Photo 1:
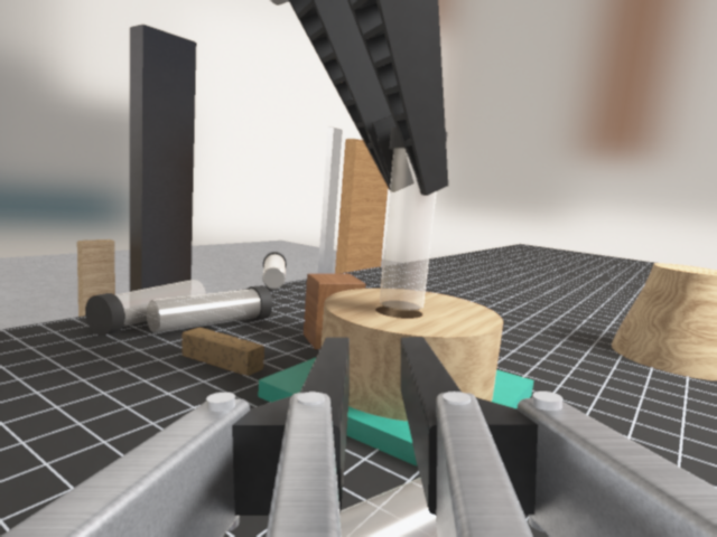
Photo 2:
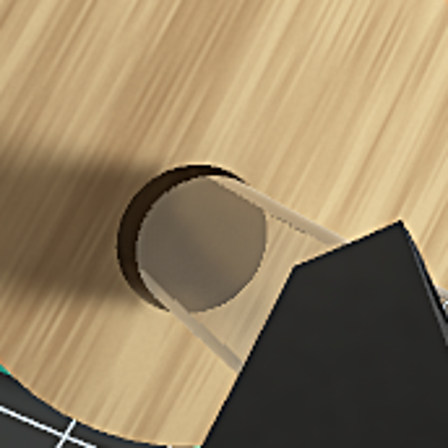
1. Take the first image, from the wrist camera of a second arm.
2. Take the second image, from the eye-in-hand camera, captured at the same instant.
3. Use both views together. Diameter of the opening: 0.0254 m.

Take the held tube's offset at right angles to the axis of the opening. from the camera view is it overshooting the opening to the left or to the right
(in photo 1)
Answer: to the right

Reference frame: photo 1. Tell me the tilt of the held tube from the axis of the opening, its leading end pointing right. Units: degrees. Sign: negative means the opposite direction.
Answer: 0

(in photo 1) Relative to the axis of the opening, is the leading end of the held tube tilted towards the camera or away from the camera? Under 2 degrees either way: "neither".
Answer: neither
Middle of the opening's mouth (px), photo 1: (399, 311)
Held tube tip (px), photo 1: (401, 305)
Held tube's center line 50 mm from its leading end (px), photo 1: (411, 210)
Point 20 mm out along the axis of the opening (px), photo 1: (402, 275)
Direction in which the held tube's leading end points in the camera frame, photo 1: [-0.08, 0.98, 0.17]
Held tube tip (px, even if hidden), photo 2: (206, 245)
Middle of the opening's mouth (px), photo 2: (193, 240)
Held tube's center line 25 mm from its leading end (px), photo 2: (270, 291)
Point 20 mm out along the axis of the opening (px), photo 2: (241, 275)
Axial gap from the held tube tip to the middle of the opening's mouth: 3.6 mm
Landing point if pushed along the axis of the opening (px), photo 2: (198, 239)
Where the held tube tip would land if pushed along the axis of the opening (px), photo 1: (400, 312)
